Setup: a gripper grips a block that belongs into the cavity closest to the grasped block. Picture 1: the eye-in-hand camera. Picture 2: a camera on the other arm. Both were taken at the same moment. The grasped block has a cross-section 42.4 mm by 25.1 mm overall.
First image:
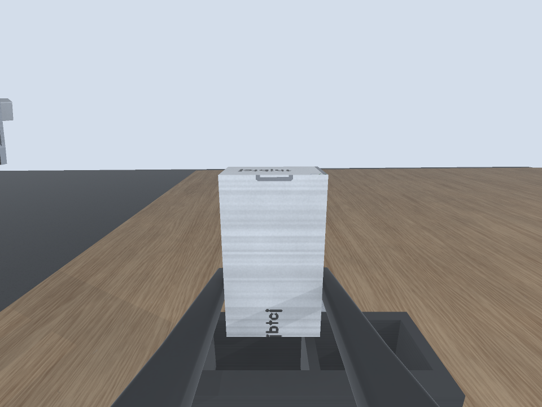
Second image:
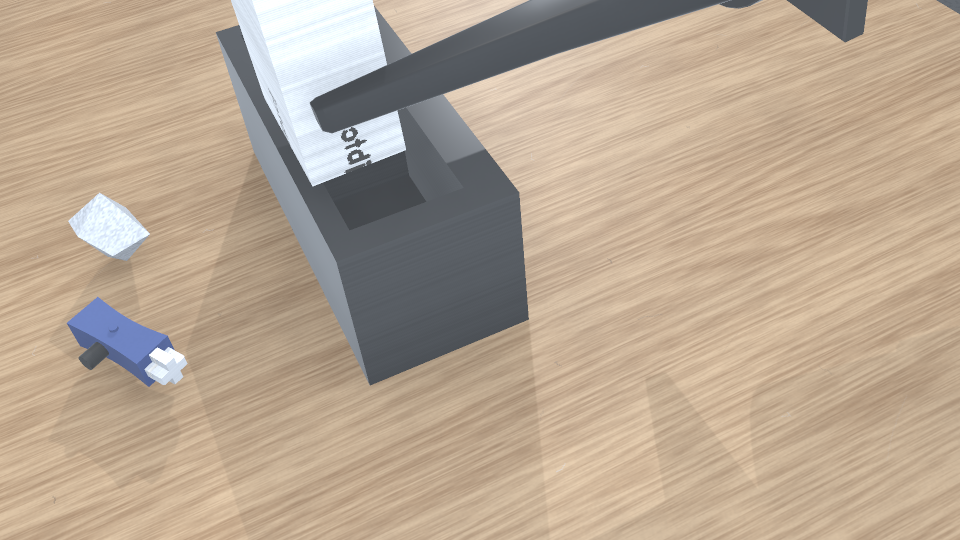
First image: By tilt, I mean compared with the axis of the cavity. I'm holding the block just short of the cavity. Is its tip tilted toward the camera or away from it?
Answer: Toward the camera.

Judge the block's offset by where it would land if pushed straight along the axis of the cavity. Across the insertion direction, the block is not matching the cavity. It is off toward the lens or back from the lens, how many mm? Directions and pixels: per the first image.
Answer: Back from the lens, 6.7 mm.

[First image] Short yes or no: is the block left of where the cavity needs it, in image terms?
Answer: No

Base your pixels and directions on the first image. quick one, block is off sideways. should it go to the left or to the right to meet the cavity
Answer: to the left

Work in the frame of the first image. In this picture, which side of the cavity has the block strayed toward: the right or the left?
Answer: It has strayed toward the right.
